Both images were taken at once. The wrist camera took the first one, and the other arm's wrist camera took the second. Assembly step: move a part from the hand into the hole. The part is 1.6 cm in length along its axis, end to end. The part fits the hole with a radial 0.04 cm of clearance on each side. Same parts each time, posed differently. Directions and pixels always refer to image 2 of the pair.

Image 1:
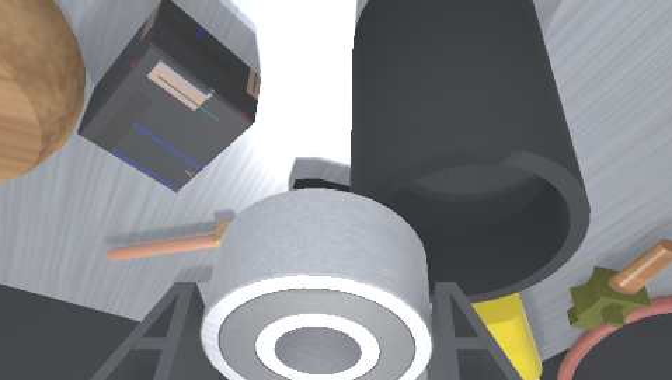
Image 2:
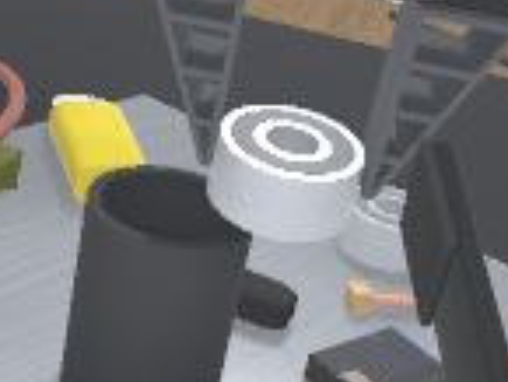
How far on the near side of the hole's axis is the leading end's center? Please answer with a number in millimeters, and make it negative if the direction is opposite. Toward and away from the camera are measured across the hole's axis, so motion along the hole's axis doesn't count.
+1.1
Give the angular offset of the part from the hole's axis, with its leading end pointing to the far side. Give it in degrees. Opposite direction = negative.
+6
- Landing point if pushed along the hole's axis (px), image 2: (271,227)
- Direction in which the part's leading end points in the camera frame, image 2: [-0.18, 0.87, 0.46]

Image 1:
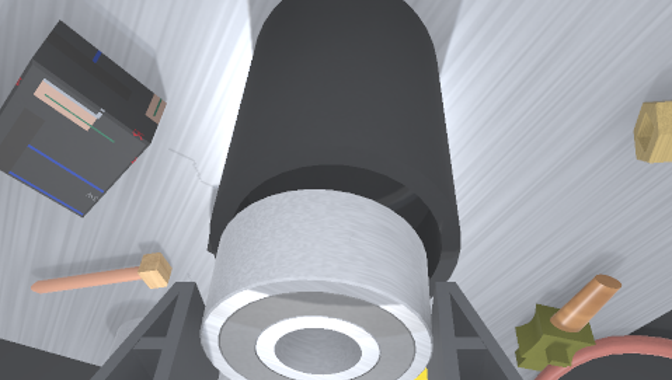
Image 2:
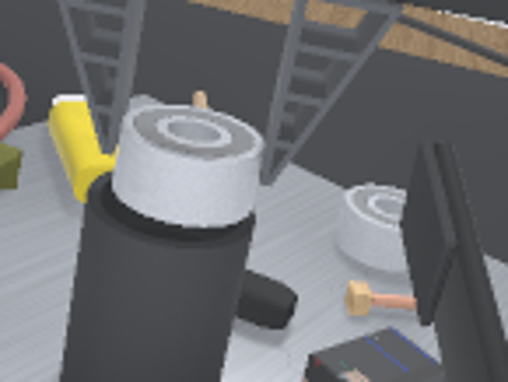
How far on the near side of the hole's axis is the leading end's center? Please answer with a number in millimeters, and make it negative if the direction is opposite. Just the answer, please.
-1.0
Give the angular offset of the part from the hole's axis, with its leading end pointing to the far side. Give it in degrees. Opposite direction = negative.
-2
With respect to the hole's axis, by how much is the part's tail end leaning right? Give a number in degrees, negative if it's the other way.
0
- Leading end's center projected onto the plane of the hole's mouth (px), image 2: (180,203)
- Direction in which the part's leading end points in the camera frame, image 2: [-0.18, 0.93, 0.33]

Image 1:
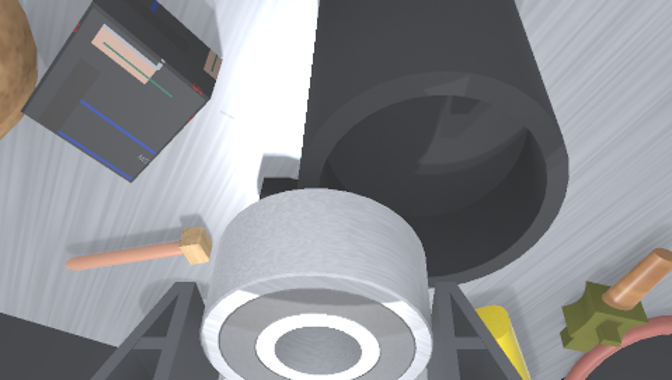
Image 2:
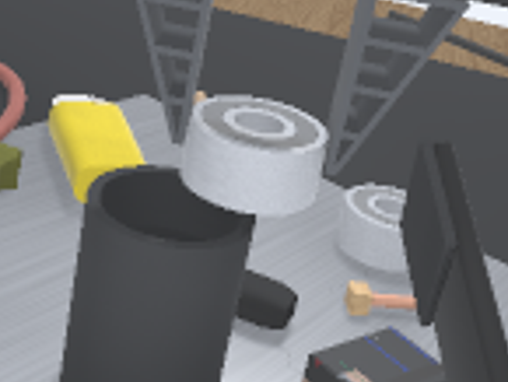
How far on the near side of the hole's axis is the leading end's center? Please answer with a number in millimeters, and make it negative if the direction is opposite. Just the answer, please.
-10.8
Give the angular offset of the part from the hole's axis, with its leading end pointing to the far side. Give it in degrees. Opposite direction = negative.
0
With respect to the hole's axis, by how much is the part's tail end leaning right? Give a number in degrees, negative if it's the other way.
0
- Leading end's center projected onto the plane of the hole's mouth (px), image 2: (244,198)
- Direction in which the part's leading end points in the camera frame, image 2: [-0.17, 0.92, 0.36]

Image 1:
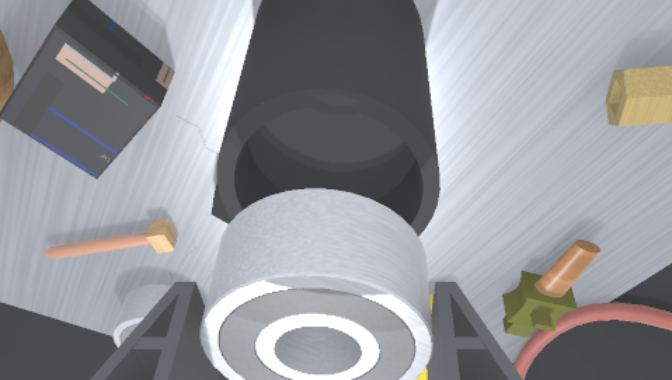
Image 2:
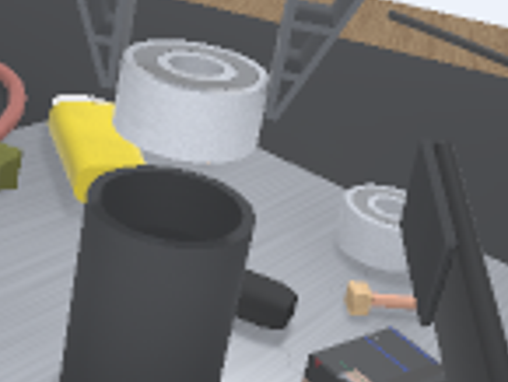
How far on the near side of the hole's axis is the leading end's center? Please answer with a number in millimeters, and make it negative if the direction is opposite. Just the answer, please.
0.0
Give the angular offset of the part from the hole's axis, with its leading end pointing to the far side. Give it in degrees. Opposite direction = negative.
0
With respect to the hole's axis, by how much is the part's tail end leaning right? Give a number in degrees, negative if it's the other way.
0
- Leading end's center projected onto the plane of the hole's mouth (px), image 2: (171,204)
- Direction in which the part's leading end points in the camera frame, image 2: [-0.18, 0.91, 0.36]
